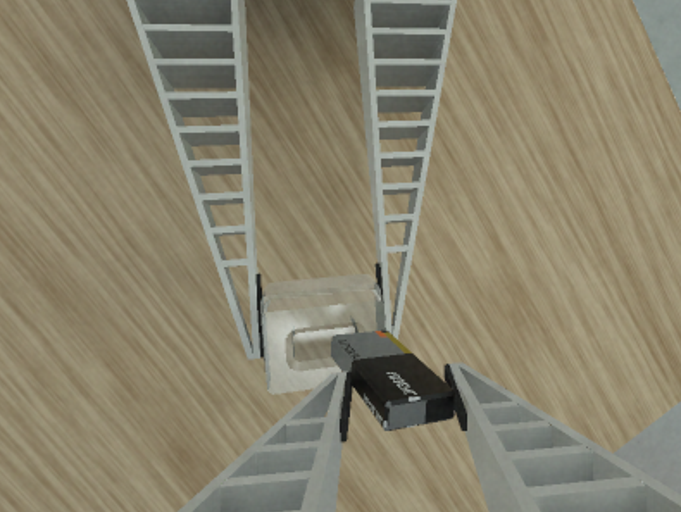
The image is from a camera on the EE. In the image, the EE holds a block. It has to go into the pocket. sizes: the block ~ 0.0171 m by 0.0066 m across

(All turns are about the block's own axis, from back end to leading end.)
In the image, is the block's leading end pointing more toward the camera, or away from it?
Away

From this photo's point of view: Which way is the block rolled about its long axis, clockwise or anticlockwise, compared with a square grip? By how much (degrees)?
Clockwise, 7.1°

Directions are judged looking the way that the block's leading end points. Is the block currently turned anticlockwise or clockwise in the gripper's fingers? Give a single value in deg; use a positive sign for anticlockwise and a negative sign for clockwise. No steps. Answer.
-7.1
